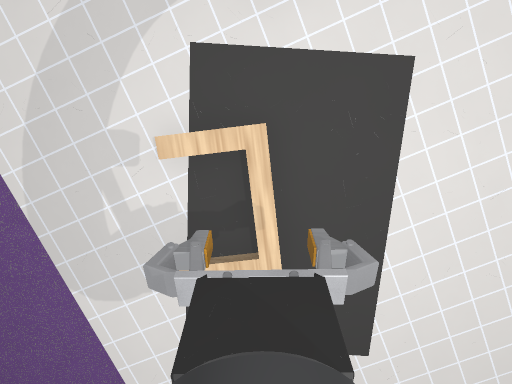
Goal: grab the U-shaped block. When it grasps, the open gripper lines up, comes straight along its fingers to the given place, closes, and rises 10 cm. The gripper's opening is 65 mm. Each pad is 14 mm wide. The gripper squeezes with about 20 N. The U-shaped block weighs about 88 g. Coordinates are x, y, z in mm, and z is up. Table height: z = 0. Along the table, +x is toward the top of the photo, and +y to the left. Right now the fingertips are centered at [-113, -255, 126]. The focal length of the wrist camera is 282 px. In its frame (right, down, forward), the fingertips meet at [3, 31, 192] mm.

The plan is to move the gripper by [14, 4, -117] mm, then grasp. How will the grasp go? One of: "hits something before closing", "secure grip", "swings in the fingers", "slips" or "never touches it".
secure grip
